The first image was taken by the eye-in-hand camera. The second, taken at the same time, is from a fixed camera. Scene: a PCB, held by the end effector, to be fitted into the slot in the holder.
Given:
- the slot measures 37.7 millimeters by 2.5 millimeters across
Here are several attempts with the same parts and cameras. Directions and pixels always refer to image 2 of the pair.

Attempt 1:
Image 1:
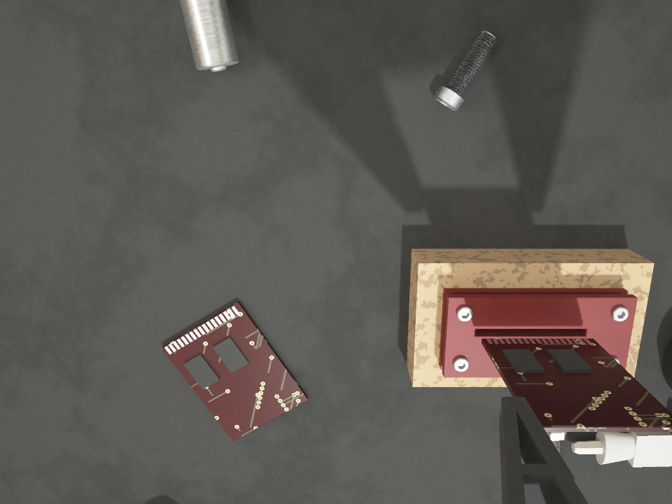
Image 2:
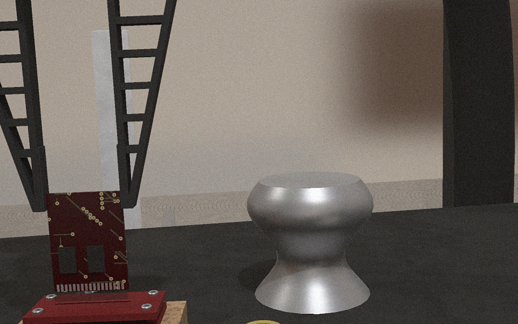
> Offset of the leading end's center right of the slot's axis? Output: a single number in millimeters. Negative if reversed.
0.0

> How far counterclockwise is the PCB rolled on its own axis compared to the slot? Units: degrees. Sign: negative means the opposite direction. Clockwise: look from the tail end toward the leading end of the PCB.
0

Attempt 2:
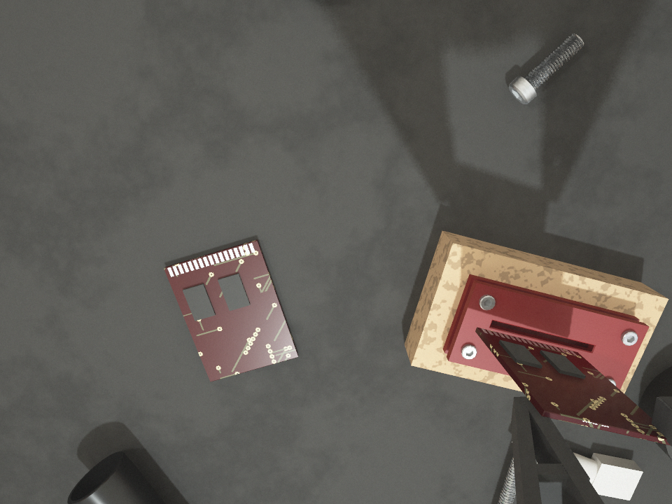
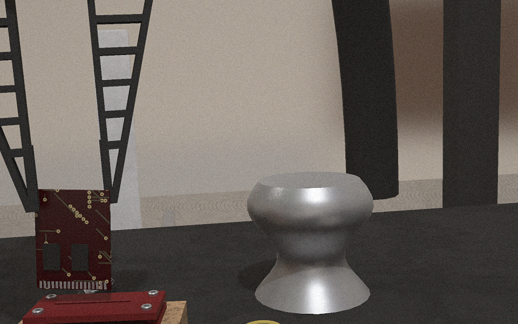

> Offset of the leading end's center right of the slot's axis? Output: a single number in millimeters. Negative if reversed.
-8.3

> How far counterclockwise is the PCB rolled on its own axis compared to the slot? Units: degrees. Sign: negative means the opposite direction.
-1
